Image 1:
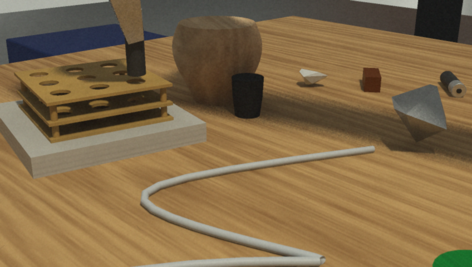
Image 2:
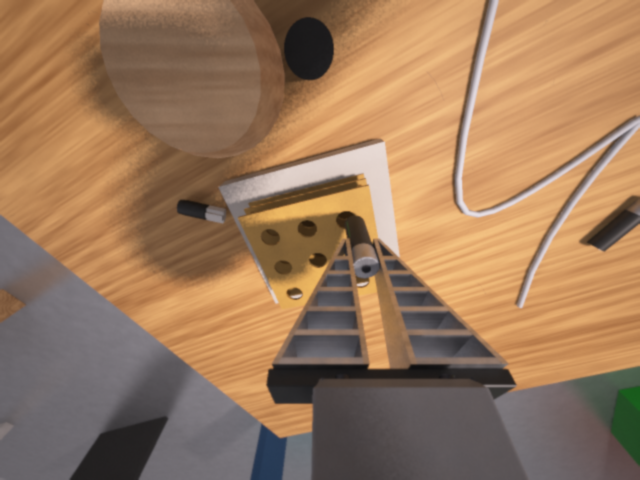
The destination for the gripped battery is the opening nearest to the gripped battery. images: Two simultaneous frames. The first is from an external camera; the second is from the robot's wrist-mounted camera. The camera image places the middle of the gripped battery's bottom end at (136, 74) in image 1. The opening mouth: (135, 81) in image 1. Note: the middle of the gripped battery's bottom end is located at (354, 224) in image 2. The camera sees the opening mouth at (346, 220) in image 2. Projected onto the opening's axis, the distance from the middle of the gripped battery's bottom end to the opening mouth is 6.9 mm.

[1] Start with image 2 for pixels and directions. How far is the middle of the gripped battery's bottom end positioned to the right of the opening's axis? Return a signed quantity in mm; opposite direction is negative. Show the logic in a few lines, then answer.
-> Tip at (354, 224), opening at (346, 220)
Gap along the axis ≈ 6.9 mm
Pushed straight in, it lands at (353, 219)
Its miss has a component of 7.5 px to the right
Scale that way ≈ 1.39 px/mm
Offset = 7.5 / 1.39 = 5.4 mm
Final answer: 5.4
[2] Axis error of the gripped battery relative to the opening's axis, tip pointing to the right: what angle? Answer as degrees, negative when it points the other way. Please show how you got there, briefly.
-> Tip at (354, 224)
50 mm back along its center line: (366, 268)
If it were straight, that would be at (363, 267)
The difference has a component of 2.3 px to the right
At about 1.92 px/mm, that's 2.3 / 1.92 = 1.2 mm
Its back end leans asin(1.2 / 50) = 1° that way, so its tip points to the left
Final answer: -1
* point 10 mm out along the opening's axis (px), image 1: (135, 68)
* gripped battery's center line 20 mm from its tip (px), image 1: (135, 48)
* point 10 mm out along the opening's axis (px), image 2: (347, 226)
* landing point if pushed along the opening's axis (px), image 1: (137, 83)
